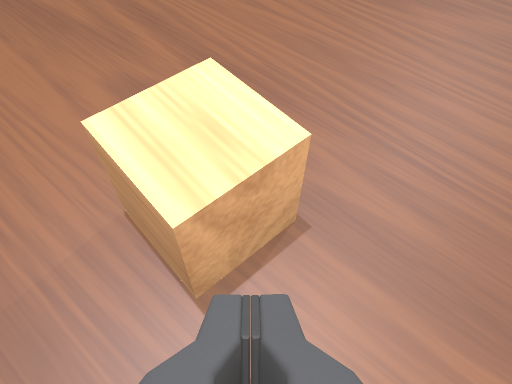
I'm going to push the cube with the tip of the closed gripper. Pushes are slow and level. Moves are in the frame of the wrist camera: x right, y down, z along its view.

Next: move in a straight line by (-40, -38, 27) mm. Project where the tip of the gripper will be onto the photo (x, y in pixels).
(132, 187)

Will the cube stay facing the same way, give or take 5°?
No.
